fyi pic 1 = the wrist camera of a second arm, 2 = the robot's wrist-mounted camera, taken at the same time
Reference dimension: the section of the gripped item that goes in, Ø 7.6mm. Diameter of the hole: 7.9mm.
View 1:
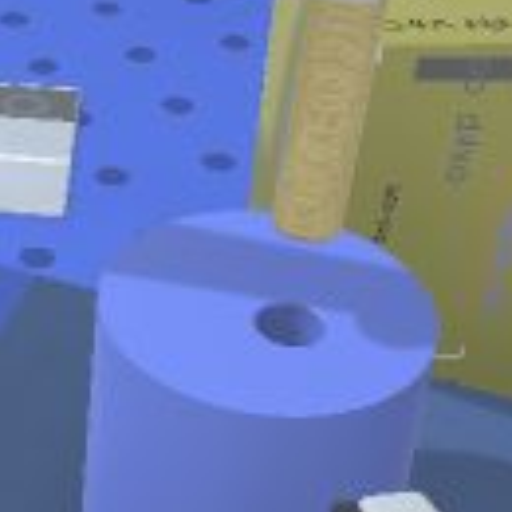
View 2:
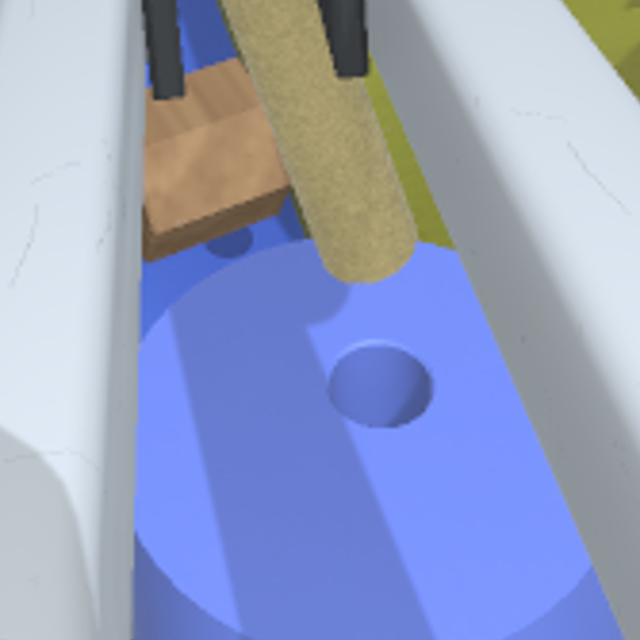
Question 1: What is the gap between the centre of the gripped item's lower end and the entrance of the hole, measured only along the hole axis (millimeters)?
12.6 mm
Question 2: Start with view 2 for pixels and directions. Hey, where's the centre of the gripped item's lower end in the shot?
[371, 251]
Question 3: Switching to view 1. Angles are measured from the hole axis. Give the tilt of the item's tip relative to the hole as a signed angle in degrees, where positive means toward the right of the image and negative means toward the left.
-2°
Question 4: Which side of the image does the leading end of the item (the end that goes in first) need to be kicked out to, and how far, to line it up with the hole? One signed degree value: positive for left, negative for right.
-2°
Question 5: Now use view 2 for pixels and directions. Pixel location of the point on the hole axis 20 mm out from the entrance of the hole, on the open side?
[365, 169]
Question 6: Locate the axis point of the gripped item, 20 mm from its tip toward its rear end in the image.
[293, 40]
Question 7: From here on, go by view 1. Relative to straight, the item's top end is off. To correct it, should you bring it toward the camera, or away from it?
toward
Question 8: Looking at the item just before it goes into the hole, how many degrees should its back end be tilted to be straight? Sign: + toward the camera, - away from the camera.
+13°
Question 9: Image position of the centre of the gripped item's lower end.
[304, 231]
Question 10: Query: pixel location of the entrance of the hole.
[291, 323]
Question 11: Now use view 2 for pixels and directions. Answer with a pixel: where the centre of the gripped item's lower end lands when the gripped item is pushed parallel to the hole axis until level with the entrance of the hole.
[380, 382]
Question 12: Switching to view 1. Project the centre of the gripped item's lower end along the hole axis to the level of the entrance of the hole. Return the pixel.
[291, 323]
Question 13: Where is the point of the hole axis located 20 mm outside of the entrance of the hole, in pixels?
[313, 173]
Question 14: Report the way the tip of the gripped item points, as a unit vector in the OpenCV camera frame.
[-0.11, 0.93, 0.36]
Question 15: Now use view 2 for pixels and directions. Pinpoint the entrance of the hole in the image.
[379, 382]
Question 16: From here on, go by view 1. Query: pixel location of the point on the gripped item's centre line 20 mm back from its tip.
[339, 54]
